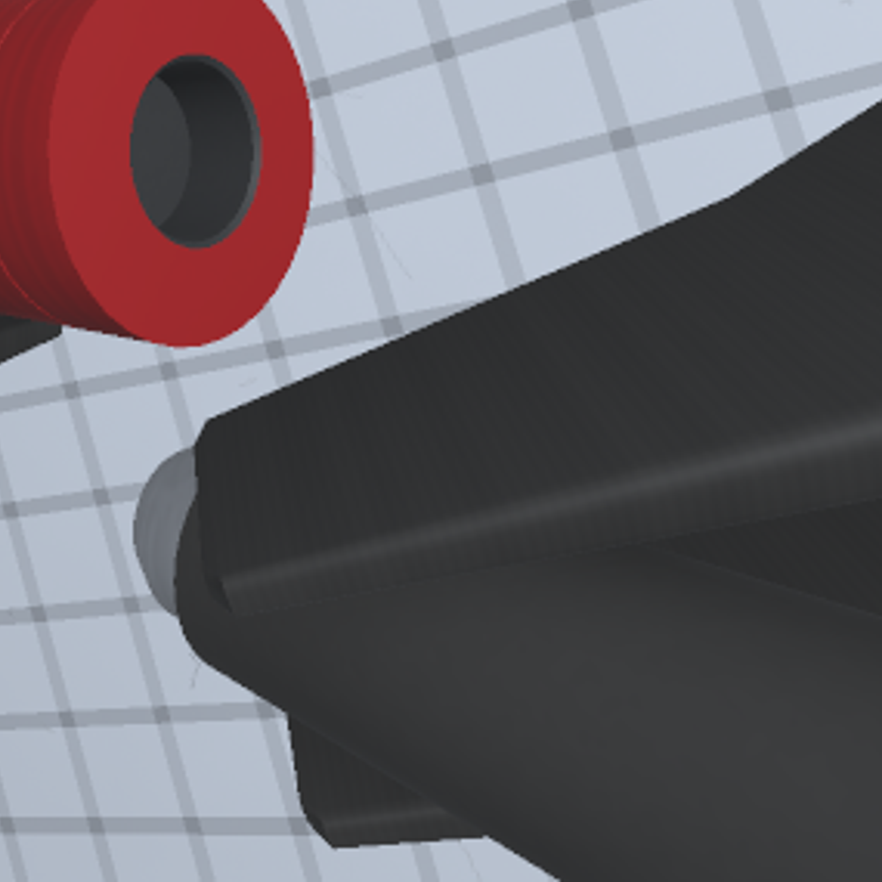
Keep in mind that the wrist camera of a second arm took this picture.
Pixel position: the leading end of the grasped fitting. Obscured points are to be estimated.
[184, 516]
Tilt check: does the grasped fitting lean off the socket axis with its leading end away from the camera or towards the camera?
Away
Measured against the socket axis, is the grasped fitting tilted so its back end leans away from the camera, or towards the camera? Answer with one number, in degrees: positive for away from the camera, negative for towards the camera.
-5
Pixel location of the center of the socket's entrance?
[200, 150]
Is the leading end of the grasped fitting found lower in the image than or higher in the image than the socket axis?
Lower
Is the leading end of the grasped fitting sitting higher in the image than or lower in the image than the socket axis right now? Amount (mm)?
25 mm lower
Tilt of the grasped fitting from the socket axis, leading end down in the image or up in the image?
Up
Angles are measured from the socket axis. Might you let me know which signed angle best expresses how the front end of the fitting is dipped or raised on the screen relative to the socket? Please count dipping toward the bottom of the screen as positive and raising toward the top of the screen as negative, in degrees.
-2°
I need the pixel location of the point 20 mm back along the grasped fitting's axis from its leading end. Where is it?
[439, 630]
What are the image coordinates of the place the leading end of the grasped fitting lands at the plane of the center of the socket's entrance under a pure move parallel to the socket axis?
[178, 514]
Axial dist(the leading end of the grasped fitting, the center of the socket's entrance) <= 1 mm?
Yes
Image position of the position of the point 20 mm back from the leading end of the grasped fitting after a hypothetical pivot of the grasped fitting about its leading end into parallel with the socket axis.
[456, 617]
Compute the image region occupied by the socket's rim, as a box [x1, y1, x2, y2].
[135, 59, 257, 242]
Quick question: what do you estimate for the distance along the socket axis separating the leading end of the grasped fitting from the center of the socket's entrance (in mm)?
1
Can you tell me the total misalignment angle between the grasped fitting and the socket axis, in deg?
5
